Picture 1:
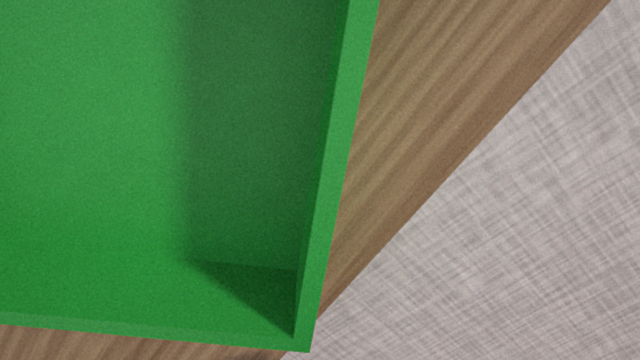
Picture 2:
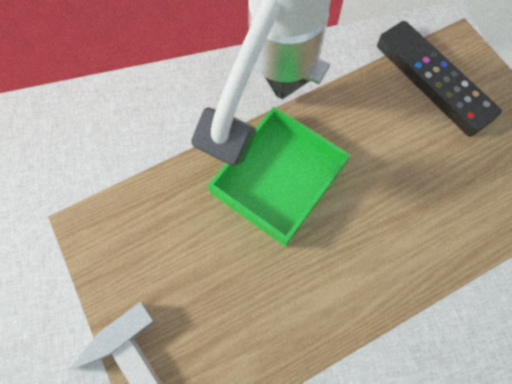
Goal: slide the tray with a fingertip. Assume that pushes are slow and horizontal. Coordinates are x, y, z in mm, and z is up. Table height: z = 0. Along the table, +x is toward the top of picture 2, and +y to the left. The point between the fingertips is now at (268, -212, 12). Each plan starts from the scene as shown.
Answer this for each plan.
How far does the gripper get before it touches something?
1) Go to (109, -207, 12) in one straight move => About 21 mm
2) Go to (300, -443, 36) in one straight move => All the way
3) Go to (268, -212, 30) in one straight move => All the way
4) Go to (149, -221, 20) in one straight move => About 22 mm
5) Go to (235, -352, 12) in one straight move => All the way
